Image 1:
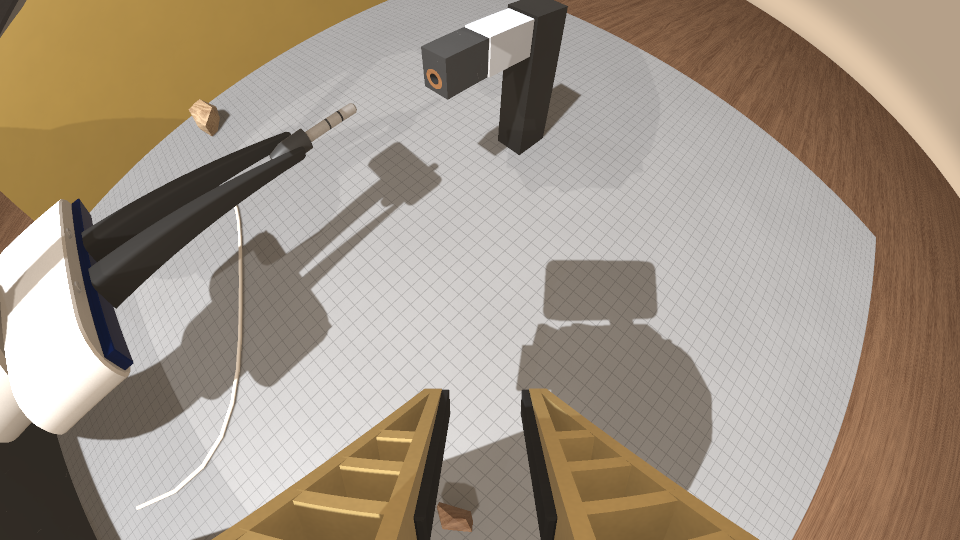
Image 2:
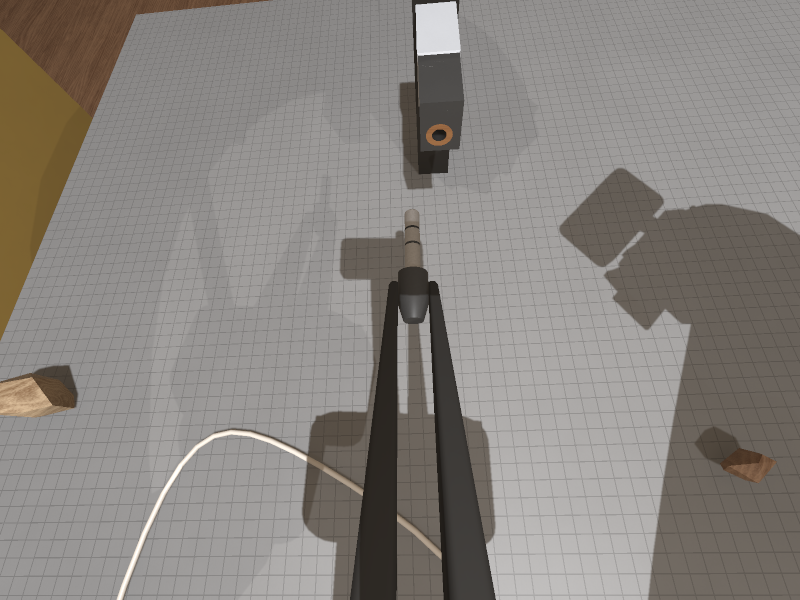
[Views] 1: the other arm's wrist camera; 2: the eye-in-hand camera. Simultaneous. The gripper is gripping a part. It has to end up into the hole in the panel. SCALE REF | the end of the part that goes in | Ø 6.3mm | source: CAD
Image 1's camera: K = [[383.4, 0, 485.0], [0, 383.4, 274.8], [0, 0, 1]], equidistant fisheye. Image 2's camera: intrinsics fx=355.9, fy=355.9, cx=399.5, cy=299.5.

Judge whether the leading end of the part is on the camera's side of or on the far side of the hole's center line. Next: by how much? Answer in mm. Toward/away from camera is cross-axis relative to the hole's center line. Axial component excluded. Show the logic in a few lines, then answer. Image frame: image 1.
Image 1: leading end at [354, 106], hole at [434, 79]
Image 2: leading end at [411, 211], hole at [439, 135]
Let g be the gap along the axis, d the offset away from image 1's camera, and s the offset downward in image 1
s ≈ -8.7 mm
In image 1 it looks 42.6 mm out along the axis: 0.86 g + 0.5 d + 0.01 s = 42.6
In image 2 it looks -13.7 mm across the axis (right is positive): -0.81 d + 0.59 s = -13.7
Solving: g = 43.5 mm, d = 10.6 mm
So: Far side, 10.6 mm
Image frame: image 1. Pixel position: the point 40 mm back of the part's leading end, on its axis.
[290, 149]
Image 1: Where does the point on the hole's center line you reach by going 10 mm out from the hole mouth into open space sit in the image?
[419, 86]
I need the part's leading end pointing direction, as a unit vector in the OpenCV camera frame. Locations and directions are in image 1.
[0.70, -0.64, 0.33]
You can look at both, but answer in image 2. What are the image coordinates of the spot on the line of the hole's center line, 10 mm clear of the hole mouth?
[440, 151]
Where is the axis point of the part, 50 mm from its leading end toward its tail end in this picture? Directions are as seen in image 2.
[413, 320]
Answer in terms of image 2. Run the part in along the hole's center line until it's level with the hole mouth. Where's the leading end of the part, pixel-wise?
[410, 137]
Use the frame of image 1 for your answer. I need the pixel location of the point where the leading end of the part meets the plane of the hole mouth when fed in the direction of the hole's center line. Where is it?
[418, 70]
